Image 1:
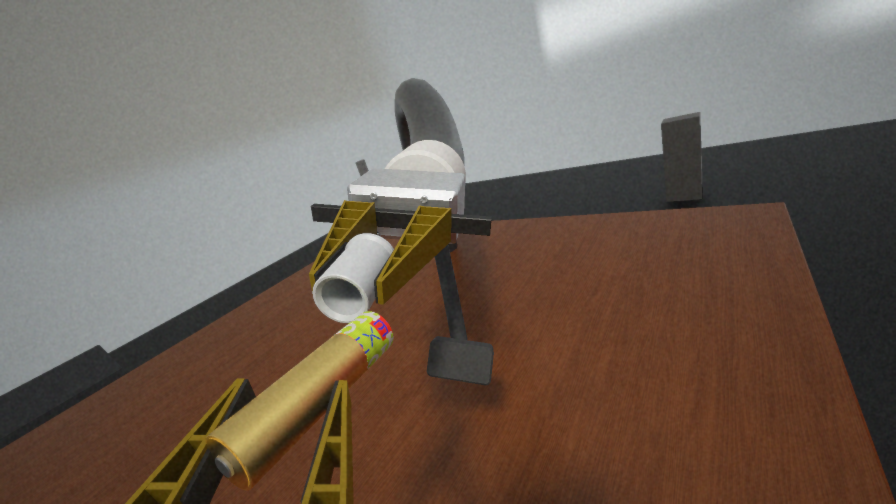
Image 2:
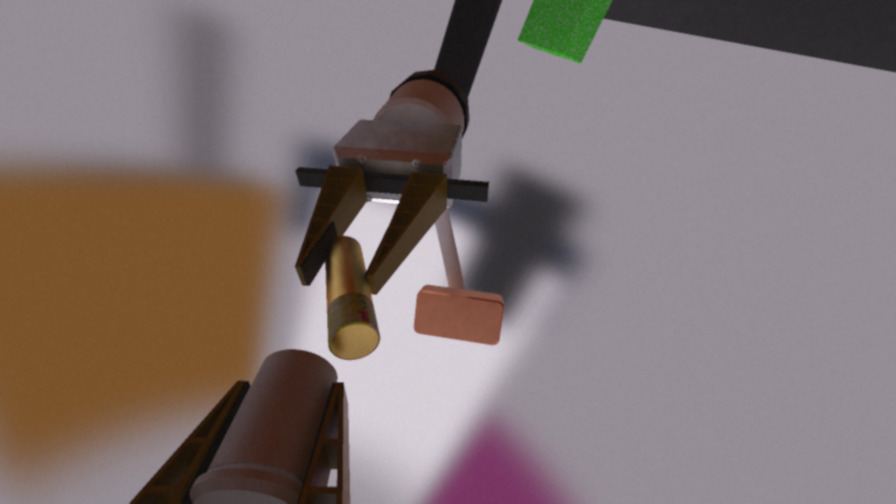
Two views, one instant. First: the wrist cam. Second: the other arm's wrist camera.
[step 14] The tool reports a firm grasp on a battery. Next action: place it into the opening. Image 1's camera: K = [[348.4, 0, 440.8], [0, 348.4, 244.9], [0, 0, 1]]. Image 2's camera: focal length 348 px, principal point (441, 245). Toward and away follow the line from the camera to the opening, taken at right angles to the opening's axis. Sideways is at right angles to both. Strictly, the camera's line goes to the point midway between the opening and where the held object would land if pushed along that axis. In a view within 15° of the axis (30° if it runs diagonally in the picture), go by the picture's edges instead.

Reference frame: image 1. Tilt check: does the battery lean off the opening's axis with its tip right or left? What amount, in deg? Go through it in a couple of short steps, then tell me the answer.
Tip at (375, 330)
50 mm back along its center line: (274, 421)
If it were straight, that would be at (317, 442)
The difference has a component of 47.2 px left
At about 3.39 px/mm, that's 47.2 / 3.39 = 13.9 mm
Its rear end leans asin(13.9 / 50) = 16° that way, so its tip points right
=> 16 deg right
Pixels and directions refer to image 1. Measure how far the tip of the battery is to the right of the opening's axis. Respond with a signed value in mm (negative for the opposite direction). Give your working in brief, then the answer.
Tip at (375, 330), opening at (340, 300)
Gap along the axis ≈ 7.3 mm
Pushed straight in, it lands at (381, 319)
Its miss has a component of 45.0 px right
Scale that way ≈ 2.31 px/mm
Offset = 45.0 / 2.31 = 19.5 mm
=> +19.5
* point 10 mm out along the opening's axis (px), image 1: (329, 314)
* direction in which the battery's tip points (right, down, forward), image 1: [0.45, -0.34, 0.82]
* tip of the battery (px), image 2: (354, 342)
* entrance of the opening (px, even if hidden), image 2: (300, 372)
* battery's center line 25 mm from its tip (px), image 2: (349, 299)
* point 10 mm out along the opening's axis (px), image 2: (309, 349)
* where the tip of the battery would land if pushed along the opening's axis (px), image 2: (350, 359)
